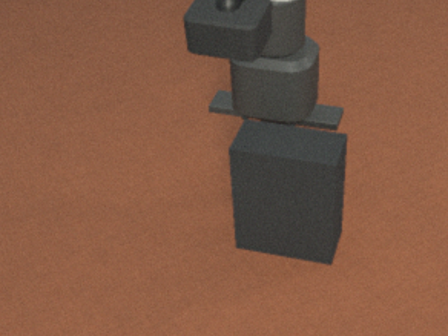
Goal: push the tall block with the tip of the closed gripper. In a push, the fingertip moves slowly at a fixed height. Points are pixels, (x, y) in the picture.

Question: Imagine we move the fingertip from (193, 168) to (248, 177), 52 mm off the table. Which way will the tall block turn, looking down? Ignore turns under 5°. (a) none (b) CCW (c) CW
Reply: a
